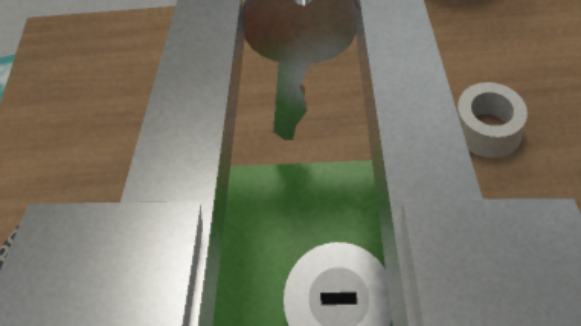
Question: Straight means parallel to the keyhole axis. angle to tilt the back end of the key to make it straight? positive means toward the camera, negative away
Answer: +12°

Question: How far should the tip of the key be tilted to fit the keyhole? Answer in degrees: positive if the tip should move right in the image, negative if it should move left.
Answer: +9°

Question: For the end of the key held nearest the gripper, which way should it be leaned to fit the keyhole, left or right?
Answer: left

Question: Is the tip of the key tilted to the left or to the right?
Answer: The tip is tilted to the left.

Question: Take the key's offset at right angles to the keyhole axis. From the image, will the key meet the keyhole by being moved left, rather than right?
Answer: No

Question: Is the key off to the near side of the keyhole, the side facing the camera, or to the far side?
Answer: far

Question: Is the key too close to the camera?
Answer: No.
